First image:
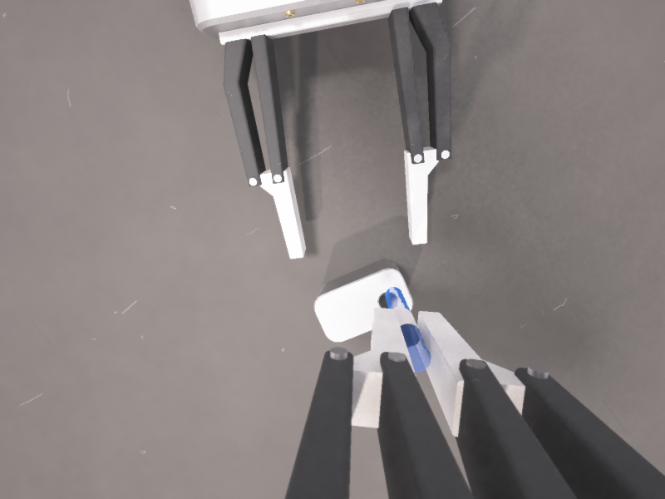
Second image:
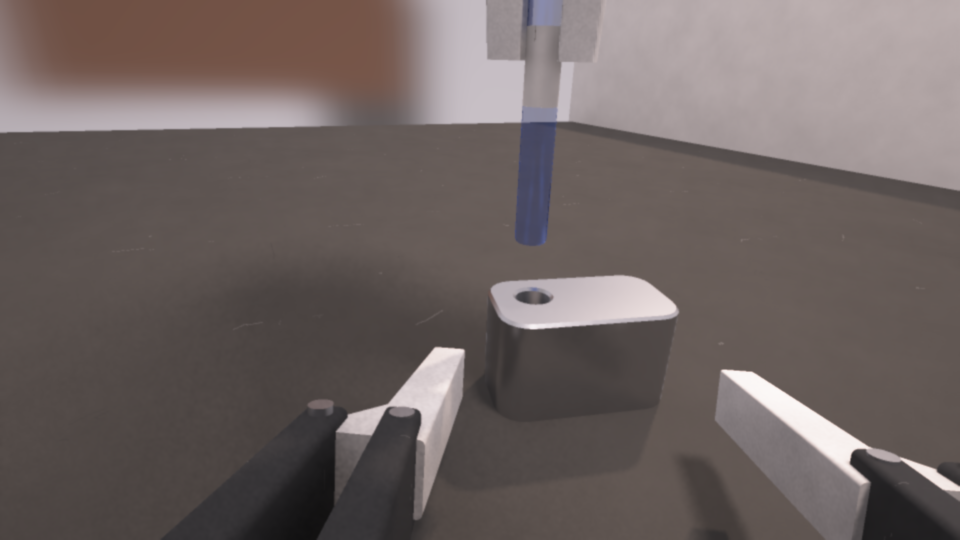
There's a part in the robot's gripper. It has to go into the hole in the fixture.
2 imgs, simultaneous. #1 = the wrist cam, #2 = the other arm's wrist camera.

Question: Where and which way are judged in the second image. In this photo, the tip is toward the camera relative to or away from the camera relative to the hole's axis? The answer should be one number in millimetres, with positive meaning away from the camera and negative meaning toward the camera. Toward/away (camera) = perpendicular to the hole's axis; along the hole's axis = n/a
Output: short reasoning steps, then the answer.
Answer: The second image: tip at (530, 241), hole at (533, 295)
The first image: tip at (393, 294), hole at (388, 302)
Let g be the gap along the axis, d the offset away from the second image's camera, and s the offset to the right in the second image
s ≈ -2.2 mm
In the second image it looks 16.7 mm out along the axis: 0.91 g + 0.42 d = 16.7
In the first image it looks -3.3 mm out along the axis: 0.3 g + 0.94 d - 0.15 s = -3.3
Solving: g = 23.6 mm, d = -11.4 mm
So: -11.4
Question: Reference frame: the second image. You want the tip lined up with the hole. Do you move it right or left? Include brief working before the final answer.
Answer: Tip at (530, 241), hole at (533, 295)
Gap along the axis ≈ 23.9 mm
Pushed straight in, it lands at (525, 310)
Its miss has a component of 6.6 px left
Scale that way ≈ 2.97 px/mm
Offset = 6.6 / 2.97 = 2.2 mm
So: right
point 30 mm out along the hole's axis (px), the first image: (392, 318)
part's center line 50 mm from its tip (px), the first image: (404, 326)
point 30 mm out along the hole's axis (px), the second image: (539, 212)
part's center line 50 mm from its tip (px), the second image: (542, 65)
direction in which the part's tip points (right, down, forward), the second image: [-0.03, 0.92, 0.39]
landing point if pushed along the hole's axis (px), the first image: (390, 284)
